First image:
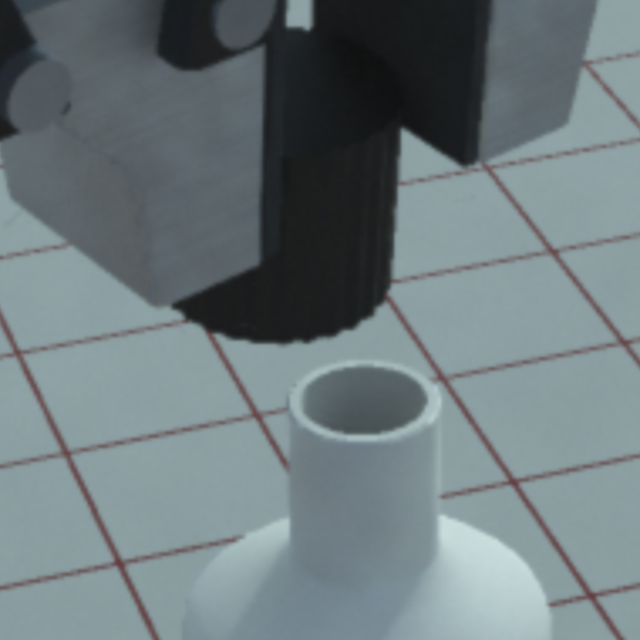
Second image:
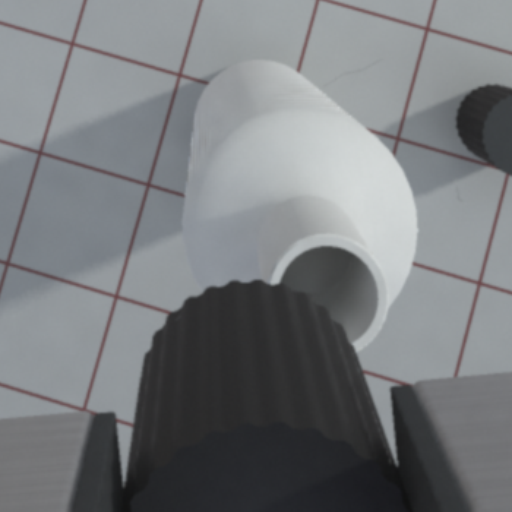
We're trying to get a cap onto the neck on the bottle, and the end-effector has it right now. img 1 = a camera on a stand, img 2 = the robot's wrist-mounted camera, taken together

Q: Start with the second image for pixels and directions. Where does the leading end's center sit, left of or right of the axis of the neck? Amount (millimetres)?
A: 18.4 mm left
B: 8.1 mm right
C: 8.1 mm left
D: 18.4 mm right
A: C
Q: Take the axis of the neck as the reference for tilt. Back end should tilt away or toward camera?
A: toward
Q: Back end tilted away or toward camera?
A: away
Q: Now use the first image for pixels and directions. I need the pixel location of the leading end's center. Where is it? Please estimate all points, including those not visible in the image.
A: [274, 275]
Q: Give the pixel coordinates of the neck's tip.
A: [363, 399]
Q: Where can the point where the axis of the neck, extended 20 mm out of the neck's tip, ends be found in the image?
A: [360, 159]
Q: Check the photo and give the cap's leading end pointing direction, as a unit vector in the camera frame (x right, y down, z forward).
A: [-0.02, 0.73, 0.69]
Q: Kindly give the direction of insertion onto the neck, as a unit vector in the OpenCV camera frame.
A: [0.03, 0.78, 0.63]
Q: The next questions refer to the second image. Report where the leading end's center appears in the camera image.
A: [250, 388]
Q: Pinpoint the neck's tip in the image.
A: [327, 297]
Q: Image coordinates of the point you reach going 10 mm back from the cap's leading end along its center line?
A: [261, 497]
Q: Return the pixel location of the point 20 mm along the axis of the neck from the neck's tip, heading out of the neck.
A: [380, 427]
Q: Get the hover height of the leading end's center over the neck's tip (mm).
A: 13.9 mm
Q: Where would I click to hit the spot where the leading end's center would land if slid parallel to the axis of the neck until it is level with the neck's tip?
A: [241, 305]
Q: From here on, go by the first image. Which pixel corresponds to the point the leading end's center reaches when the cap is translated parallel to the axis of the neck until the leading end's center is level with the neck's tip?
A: [279, 440]
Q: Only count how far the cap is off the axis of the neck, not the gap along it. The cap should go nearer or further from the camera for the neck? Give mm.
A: Further, 5.2 mm.
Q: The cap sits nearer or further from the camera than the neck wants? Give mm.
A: Nearer, 5.2 mm.
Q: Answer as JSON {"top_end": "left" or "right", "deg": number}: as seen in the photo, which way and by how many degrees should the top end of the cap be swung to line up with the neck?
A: {"top_end": "left", "deg": 3.2}
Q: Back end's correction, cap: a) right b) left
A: b
